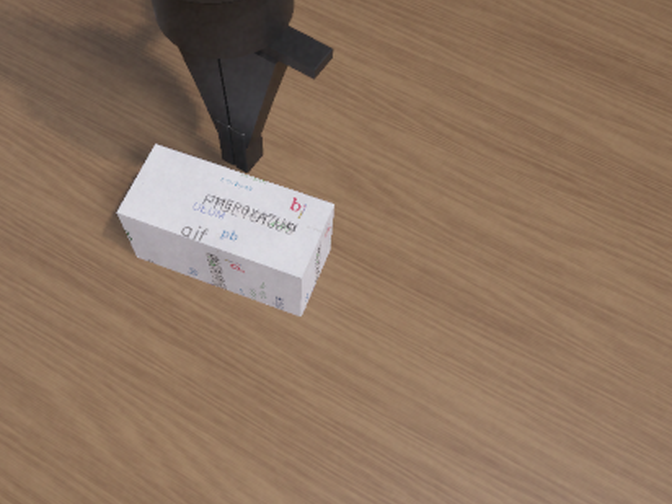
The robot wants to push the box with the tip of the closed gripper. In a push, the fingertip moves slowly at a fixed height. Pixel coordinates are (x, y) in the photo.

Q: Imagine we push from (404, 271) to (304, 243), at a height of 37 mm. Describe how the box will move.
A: It slides along with almost no turn.
